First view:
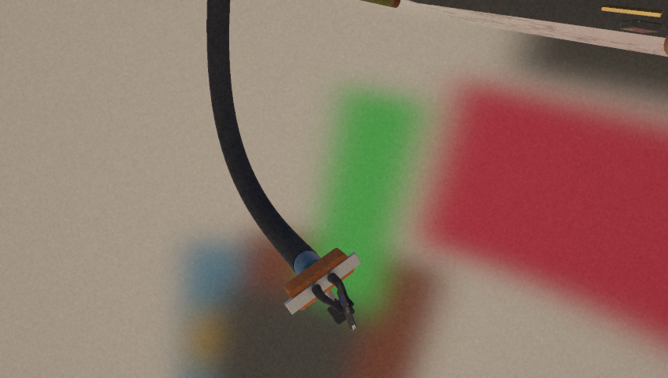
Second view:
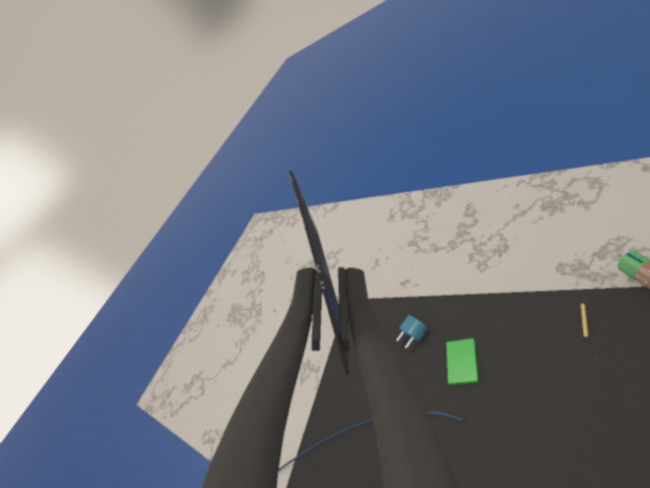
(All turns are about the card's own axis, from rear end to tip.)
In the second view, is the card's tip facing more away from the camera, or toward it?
away
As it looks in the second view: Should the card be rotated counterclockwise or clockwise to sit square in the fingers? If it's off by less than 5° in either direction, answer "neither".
clockwise
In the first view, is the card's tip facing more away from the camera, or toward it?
toward
